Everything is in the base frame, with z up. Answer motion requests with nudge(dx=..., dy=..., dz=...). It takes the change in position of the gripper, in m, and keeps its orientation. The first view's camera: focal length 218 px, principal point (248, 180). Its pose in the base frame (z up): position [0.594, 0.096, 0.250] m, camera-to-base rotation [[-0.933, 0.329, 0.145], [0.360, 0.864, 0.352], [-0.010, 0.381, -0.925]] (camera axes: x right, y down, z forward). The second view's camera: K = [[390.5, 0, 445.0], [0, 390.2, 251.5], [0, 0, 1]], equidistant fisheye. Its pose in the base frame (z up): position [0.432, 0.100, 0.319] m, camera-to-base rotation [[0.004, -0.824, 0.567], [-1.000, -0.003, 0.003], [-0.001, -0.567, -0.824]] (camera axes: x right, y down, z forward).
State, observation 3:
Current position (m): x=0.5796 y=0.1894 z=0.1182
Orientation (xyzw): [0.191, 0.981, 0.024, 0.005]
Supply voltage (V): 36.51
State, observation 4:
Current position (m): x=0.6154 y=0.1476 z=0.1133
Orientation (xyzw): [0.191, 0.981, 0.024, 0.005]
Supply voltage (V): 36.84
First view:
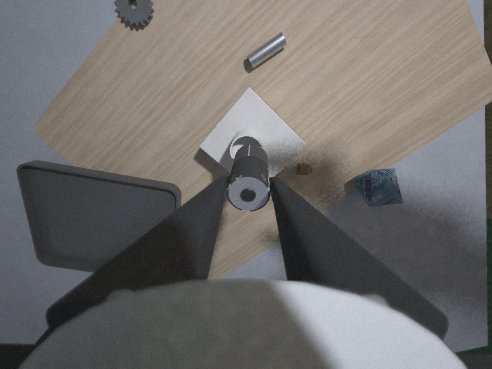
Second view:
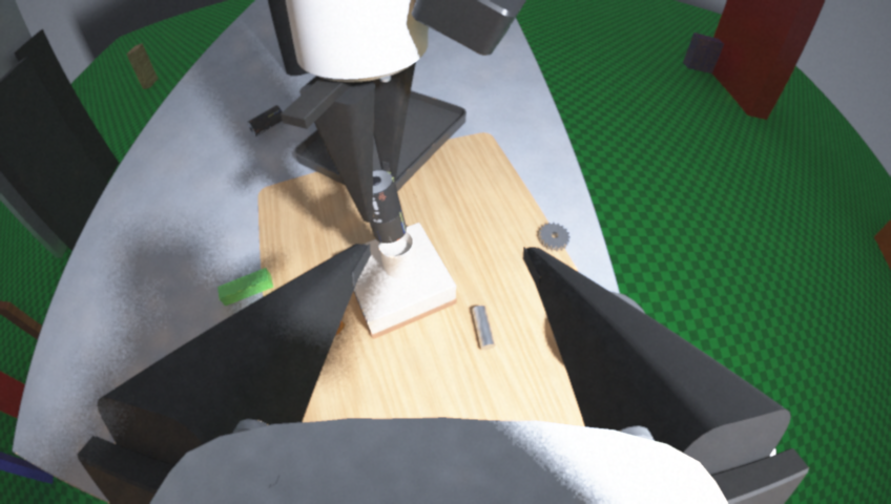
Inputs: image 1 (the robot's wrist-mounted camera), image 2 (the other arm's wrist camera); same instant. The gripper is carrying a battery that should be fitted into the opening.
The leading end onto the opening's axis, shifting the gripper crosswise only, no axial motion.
nudge(dx=0.0031, dy=-0.0028, dz=0.0000)
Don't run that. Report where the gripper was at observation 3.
x=0.5796 y=0.1894 z=0.1182
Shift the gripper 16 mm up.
nudge(dx=0.0000, dy=0.0000, dz=0.0160)
